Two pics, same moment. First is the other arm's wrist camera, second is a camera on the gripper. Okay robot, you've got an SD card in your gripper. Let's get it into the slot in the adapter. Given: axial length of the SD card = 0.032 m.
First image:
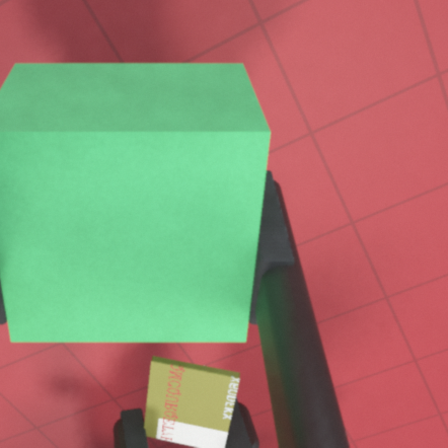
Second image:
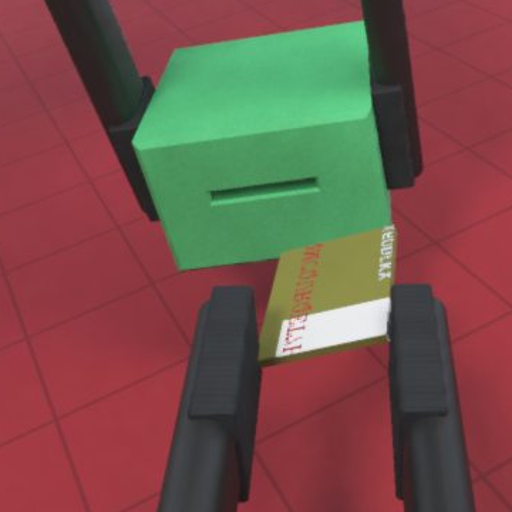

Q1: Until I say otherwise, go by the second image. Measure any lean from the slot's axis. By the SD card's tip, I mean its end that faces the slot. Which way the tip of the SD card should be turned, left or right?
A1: It should be turned to the left.
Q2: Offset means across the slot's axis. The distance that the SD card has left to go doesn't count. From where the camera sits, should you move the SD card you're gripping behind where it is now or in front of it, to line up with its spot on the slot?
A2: Behind
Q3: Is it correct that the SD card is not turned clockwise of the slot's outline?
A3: Yes
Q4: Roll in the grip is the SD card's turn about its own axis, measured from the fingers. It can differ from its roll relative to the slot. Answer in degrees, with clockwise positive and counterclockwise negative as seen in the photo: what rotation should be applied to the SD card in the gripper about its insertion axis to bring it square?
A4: +19.1°
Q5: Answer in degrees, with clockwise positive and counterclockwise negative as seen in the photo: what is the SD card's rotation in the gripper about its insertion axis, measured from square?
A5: -19.1°
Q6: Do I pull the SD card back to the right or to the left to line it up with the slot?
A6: left
